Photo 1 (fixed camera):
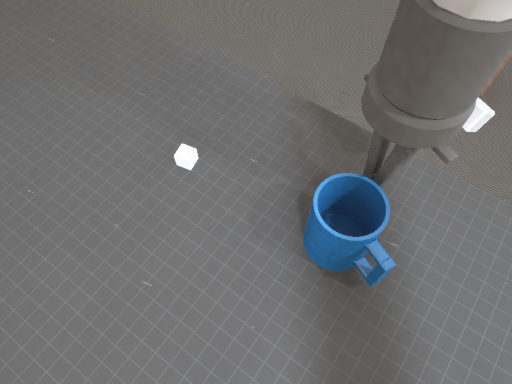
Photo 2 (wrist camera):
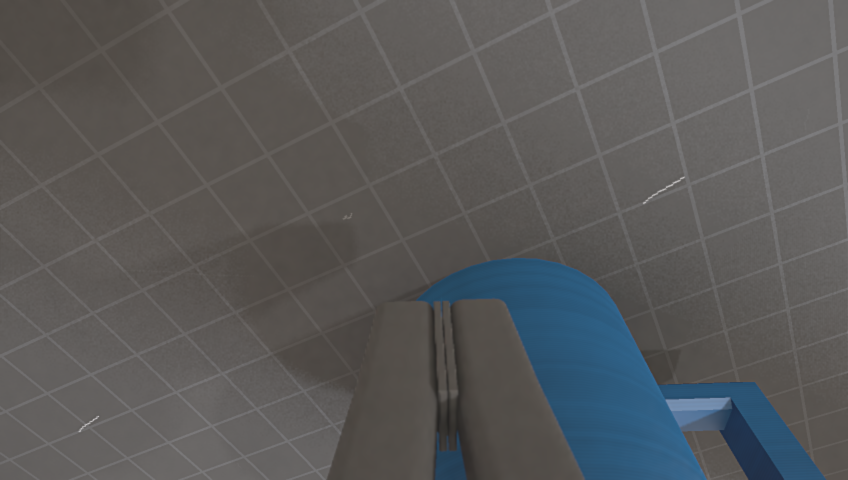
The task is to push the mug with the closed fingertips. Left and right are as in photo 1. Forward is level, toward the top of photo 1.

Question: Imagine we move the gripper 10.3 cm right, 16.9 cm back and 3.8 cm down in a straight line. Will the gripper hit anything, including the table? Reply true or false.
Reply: false
